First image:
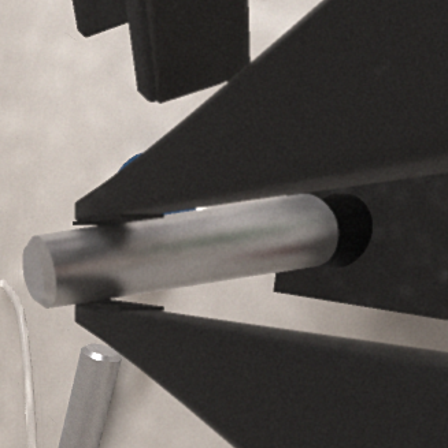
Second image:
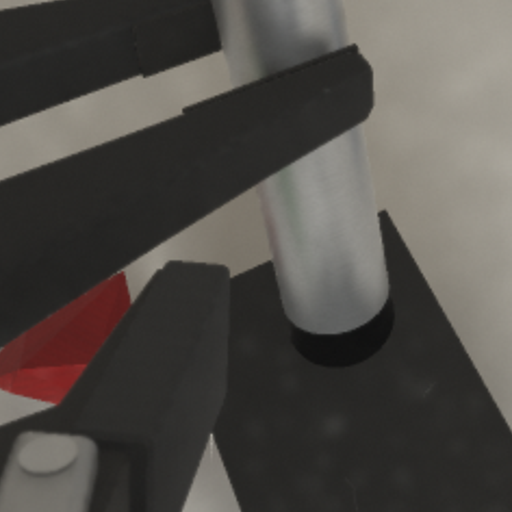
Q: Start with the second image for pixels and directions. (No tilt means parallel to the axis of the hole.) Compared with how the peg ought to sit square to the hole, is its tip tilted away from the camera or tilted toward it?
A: Toward it
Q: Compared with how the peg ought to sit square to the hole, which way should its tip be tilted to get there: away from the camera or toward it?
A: Away from the camera
